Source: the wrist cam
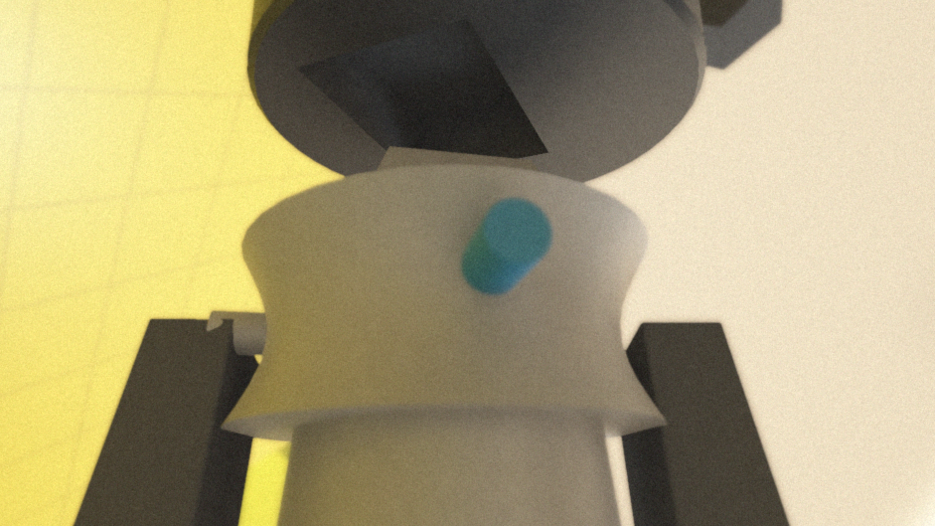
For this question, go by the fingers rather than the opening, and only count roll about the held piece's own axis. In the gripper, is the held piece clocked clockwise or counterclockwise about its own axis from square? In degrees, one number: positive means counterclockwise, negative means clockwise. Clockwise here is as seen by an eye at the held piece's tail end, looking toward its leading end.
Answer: -10
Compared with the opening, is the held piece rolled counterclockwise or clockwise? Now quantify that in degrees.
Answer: clockwise, 35°
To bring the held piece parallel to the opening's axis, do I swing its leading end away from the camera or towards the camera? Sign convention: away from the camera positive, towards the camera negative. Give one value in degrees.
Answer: 0
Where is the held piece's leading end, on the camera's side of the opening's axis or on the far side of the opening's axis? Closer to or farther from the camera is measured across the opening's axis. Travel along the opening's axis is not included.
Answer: far side
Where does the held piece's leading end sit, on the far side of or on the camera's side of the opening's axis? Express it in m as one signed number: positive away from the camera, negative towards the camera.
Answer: 0.0068
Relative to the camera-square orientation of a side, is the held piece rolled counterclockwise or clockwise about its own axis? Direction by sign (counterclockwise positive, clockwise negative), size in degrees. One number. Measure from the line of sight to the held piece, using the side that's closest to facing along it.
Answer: -10
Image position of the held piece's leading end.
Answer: [443, 197]
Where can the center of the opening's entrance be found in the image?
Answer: [436, 114]
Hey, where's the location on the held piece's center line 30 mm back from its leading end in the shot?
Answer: [441, 431]
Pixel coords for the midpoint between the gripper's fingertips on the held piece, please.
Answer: [440, 349]
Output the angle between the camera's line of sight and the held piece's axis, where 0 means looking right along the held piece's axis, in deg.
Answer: 65°
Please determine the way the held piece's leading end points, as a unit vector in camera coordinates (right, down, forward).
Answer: [-0.01, -0.95, 0.32]
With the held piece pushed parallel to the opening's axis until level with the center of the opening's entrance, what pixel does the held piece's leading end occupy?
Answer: [443, 142]
